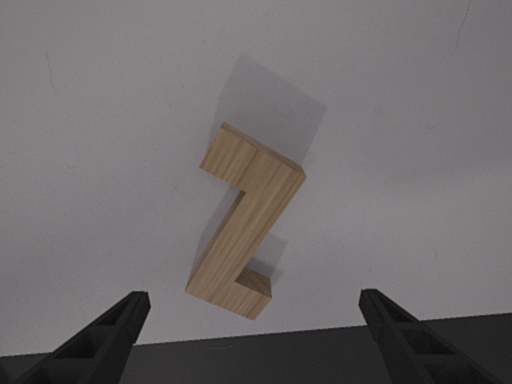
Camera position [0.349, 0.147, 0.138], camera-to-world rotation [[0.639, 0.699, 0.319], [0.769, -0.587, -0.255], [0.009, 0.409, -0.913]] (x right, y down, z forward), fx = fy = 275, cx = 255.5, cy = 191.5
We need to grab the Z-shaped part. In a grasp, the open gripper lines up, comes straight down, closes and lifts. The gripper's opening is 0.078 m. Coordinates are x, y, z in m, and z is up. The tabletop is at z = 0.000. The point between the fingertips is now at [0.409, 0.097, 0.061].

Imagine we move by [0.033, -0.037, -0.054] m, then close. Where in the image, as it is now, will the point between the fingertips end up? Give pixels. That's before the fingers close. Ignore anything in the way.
[242, 292]

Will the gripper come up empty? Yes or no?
Yes

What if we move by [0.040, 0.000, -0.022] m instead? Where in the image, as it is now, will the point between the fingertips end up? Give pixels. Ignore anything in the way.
[306, 309]

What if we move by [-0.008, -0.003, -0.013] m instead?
[236, 265]

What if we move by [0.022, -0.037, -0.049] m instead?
[230, 286]

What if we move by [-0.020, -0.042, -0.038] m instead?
[167, 258]

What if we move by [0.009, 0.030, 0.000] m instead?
[334, 271]

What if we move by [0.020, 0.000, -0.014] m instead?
[283, 299]

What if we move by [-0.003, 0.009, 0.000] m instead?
[269, 280]

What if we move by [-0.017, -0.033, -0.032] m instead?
[180, 260]
